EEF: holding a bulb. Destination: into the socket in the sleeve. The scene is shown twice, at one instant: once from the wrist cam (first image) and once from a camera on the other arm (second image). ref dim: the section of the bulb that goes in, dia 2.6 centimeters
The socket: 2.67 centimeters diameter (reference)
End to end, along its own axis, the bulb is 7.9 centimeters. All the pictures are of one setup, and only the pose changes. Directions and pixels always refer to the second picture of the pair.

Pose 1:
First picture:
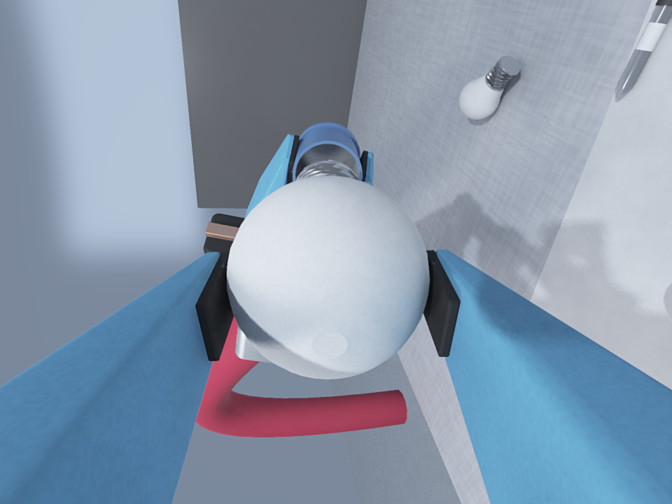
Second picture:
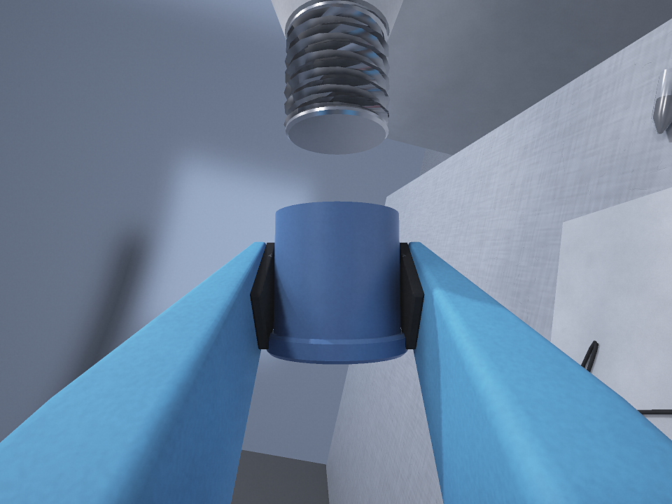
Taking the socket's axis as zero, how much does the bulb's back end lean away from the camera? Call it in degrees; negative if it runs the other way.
0
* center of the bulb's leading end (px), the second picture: (337, 136)
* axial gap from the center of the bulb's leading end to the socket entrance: 19.5 mm

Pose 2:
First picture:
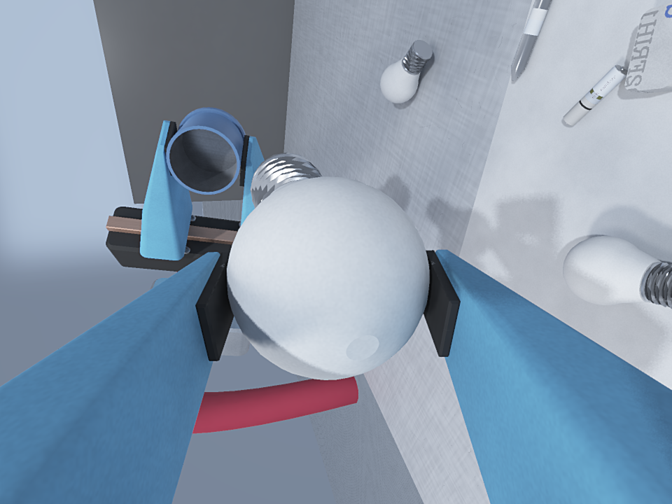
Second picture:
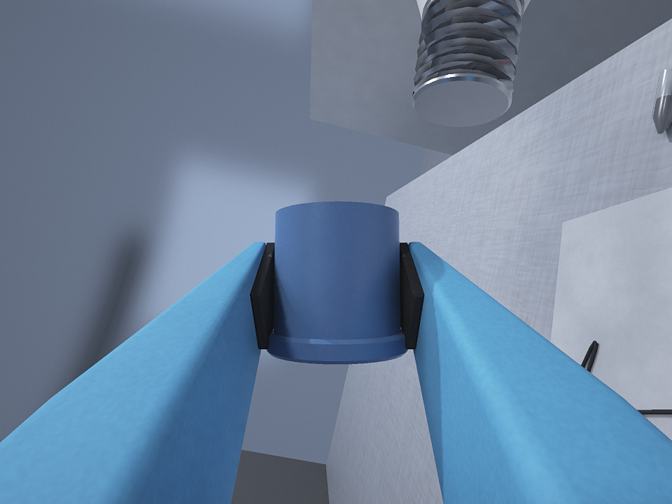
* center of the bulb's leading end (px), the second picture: (459, 106)
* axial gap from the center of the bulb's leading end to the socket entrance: 30.6 mm

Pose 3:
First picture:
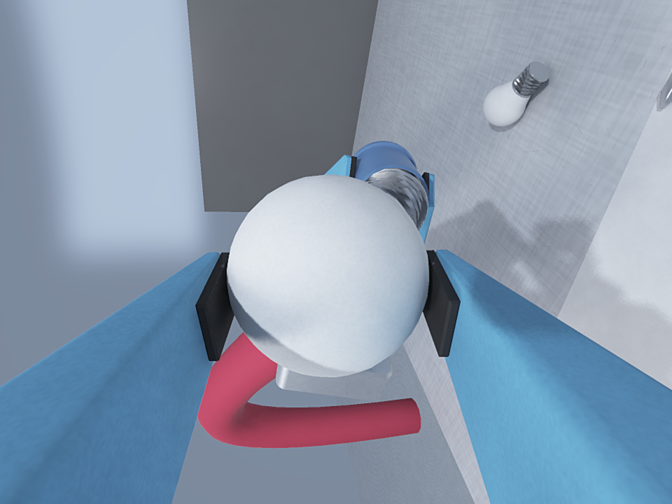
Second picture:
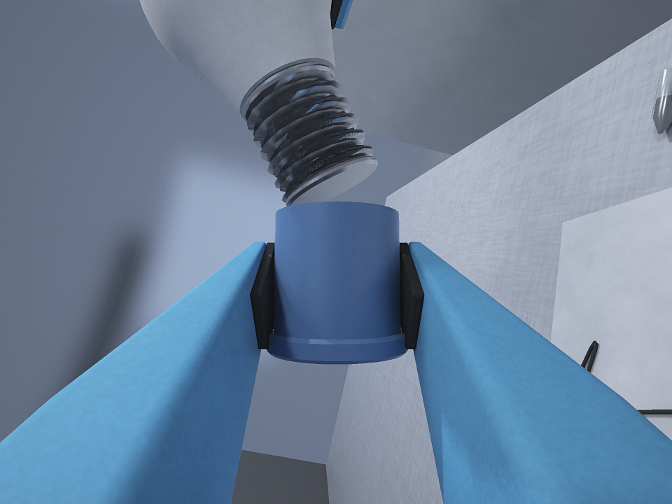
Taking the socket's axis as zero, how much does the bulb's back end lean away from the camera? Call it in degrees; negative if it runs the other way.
-3
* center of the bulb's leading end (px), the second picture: (333, 188)
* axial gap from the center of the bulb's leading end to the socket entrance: 7.5 mm

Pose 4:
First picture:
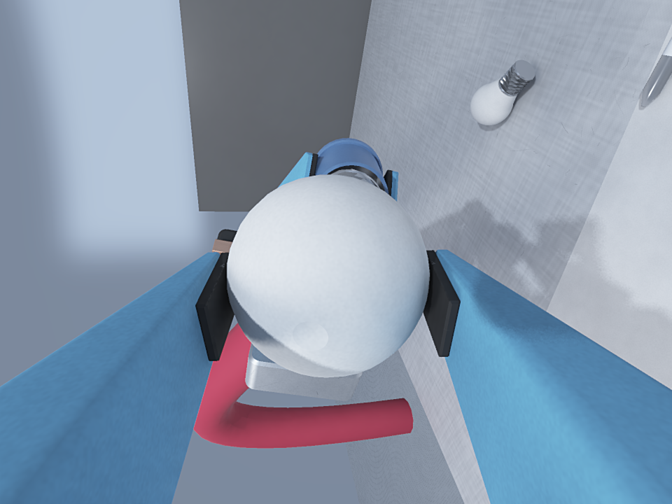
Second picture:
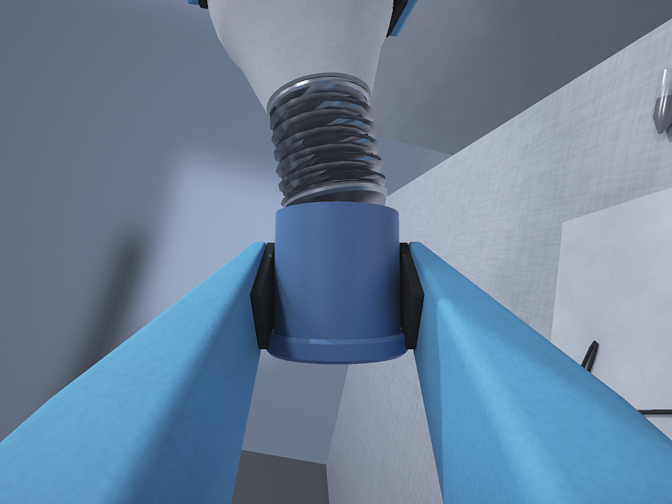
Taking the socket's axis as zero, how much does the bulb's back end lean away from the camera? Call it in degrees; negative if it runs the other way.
2
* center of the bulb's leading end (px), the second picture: (336, 206)
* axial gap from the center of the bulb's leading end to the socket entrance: 2.1 mm

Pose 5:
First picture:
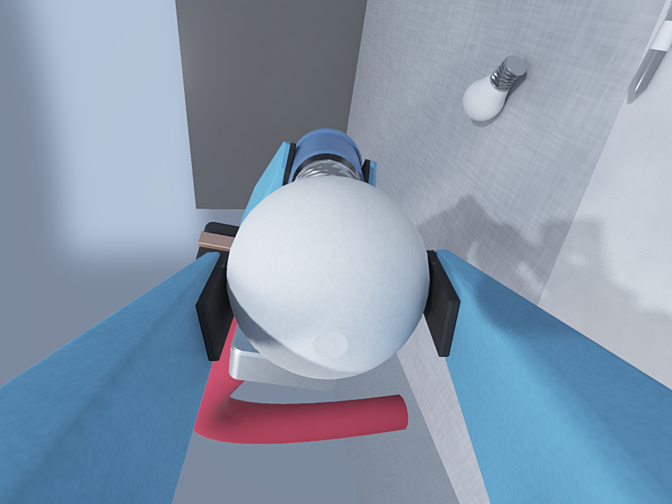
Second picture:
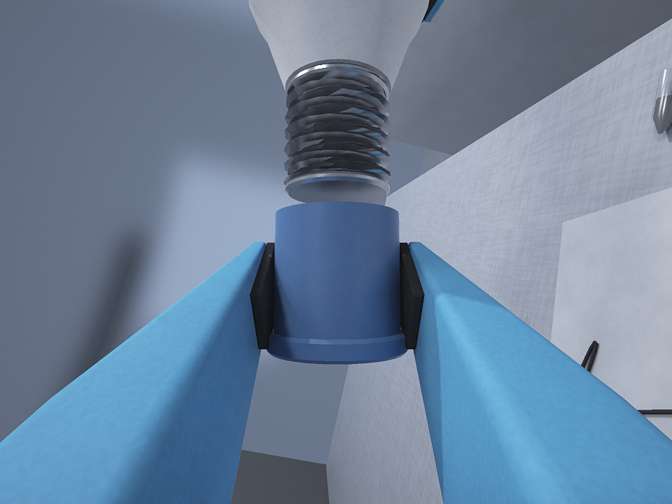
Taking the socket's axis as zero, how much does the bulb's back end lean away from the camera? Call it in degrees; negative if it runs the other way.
0
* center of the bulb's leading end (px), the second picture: (337, 195)
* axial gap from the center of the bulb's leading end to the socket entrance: 5.1 mm
